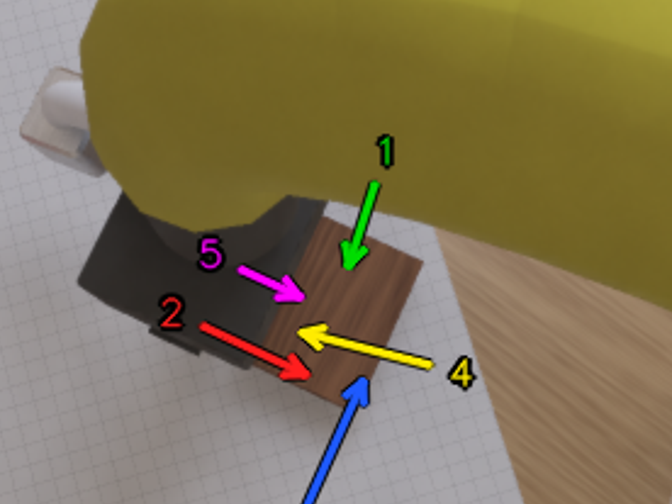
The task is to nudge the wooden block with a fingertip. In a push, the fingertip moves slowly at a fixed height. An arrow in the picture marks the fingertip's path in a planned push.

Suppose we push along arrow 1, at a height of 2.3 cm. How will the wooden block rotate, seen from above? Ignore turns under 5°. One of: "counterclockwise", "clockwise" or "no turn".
no turn
